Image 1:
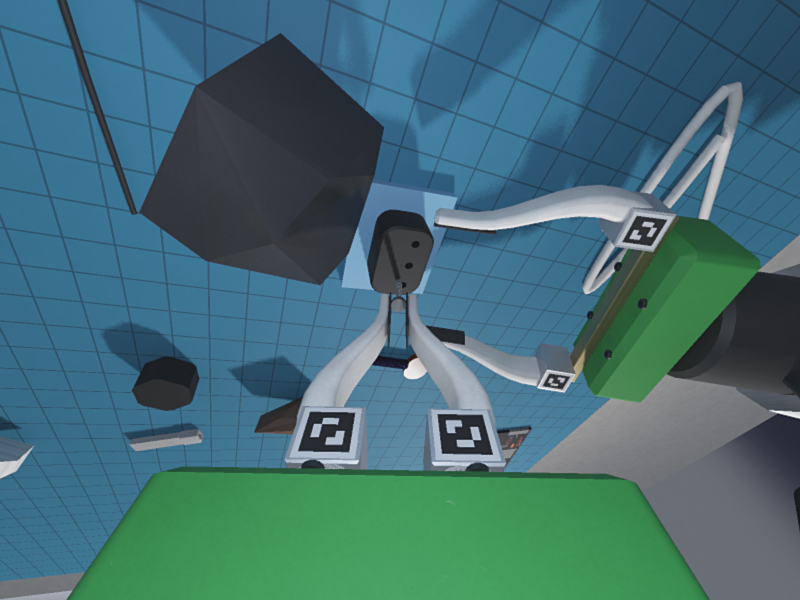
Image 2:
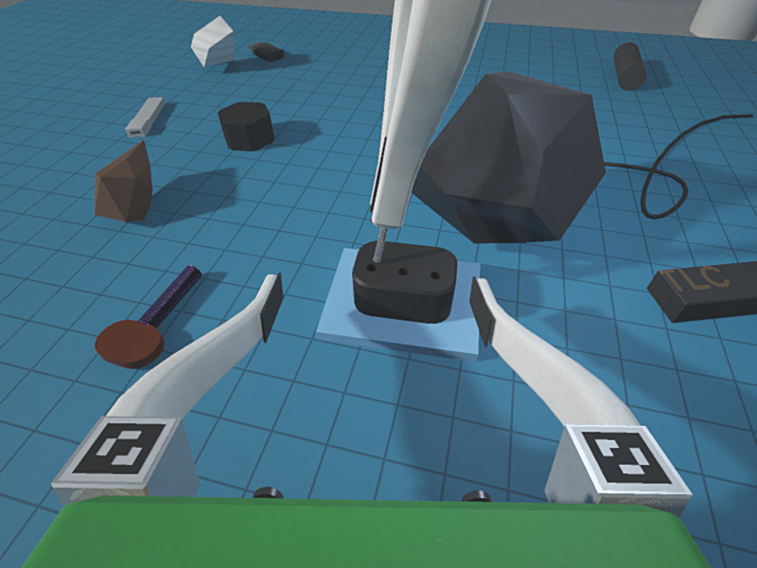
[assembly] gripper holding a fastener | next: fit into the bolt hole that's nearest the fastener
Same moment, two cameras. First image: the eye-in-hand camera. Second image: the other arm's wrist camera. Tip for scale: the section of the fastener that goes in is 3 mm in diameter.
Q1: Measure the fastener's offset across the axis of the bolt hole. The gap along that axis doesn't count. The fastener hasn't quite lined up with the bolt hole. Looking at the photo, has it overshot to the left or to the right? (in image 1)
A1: It has overshot to the left.

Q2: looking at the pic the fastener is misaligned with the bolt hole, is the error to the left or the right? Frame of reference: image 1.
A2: to the left

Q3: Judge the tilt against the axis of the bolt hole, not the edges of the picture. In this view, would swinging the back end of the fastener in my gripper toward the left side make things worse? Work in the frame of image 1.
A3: Yes

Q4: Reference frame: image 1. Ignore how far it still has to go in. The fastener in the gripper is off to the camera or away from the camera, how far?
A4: To the camera, 2.8 mm.

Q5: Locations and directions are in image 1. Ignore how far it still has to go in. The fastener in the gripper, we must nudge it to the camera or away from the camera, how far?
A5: Away from the camera, 2.8 mm.

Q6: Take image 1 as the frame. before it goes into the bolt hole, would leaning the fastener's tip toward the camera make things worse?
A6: no
